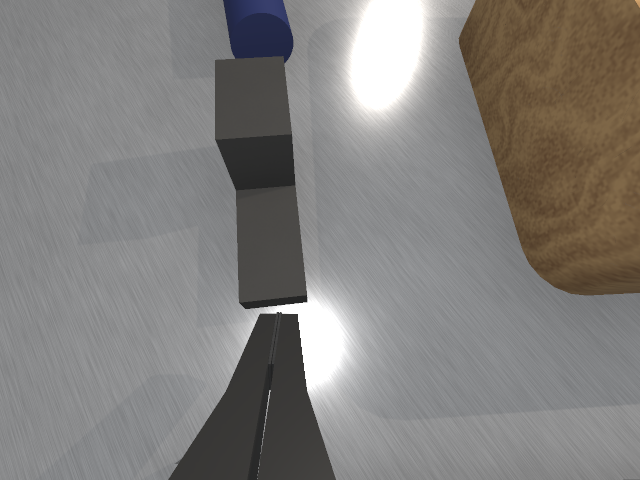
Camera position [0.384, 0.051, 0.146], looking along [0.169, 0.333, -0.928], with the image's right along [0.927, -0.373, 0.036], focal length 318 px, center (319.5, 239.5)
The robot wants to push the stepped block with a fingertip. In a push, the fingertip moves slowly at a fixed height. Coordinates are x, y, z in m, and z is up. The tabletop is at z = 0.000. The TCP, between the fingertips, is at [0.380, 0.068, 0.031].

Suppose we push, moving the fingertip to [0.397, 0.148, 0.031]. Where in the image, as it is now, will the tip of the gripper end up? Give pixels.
[257, 136]

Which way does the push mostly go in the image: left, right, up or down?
up

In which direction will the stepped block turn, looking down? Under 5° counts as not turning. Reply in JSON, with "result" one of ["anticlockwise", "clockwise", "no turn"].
{"result": "no turn"}

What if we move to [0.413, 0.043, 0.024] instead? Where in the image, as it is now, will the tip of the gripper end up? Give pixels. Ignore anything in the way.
[392, 357]
